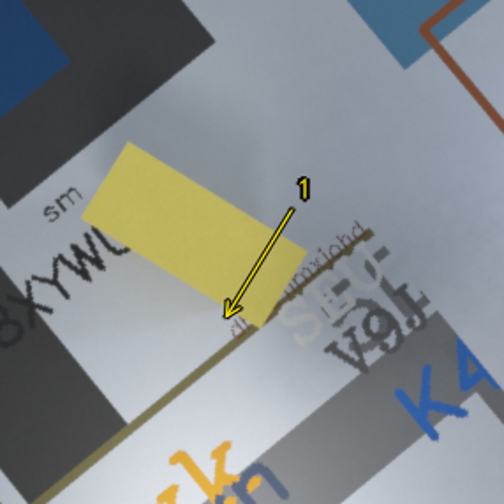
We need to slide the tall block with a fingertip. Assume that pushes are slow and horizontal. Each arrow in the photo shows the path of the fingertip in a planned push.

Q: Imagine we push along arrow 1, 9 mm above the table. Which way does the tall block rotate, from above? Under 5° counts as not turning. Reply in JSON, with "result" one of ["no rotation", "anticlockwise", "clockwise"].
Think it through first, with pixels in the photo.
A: The push goes from (291, 209) to (226, 316).
In the photo, it goes mostly down.
The center of mass is at (190, 240). Projected to the push's height, it's at (187, 243).
The push's line passes right of the center of mass.
Pushing down, right of the center of mass, turns it clockwise.
Answer: {"result": "clockwise"}
